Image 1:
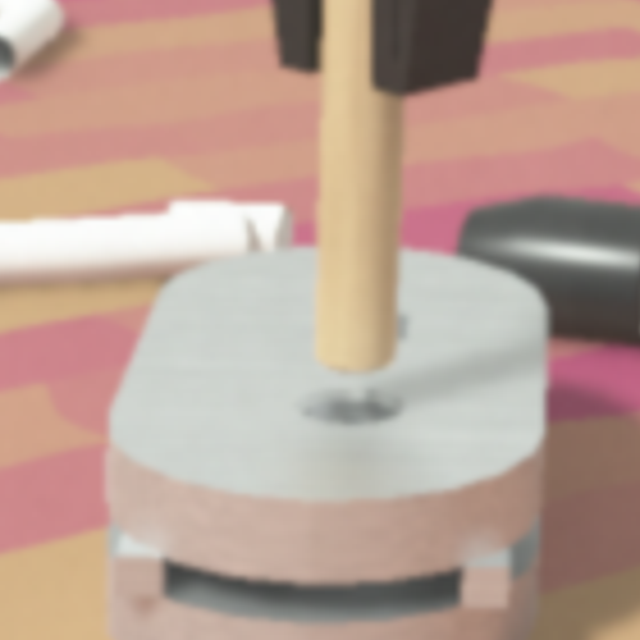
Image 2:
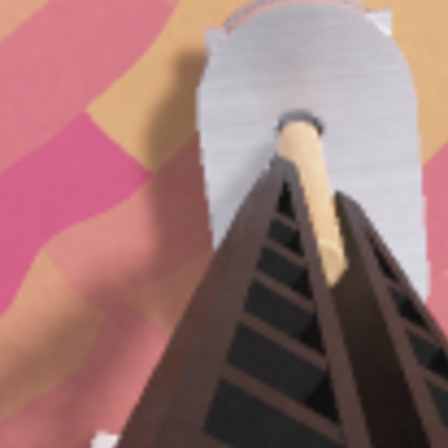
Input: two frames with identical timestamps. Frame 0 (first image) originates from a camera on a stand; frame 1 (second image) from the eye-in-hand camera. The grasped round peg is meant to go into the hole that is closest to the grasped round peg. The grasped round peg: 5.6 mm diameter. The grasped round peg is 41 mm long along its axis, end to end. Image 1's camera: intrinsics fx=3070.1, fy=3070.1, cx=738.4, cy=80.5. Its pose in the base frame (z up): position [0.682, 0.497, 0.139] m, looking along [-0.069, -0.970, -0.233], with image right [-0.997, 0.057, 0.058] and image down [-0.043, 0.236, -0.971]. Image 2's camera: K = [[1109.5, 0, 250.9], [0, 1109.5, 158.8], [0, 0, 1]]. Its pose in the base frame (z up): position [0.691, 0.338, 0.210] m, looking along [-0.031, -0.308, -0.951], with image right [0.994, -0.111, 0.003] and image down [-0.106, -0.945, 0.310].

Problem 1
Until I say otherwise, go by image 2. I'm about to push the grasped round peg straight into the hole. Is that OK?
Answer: Yes. It's lined up and straight, so guide it straight in.
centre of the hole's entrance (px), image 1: (350, 405)
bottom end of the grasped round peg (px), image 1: (355, 361)
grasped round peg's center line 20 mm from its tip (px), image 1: (364, 80)
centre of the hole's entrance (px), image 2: (299, 134)
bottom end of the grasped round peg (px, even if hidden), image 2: (298, 141)
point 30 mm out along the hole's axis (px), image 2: (311, 213)
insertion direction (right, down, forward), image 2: [0.00, -0.31, 0.95]
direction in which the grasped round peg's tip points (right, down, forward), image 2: [0.00, -0.31, 0.95]
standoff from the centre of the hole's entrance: 3.2 mm
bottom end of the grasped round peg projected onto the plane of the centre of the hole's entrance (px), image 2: (297, 134)
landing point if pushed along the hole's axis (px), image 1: (353, 405)
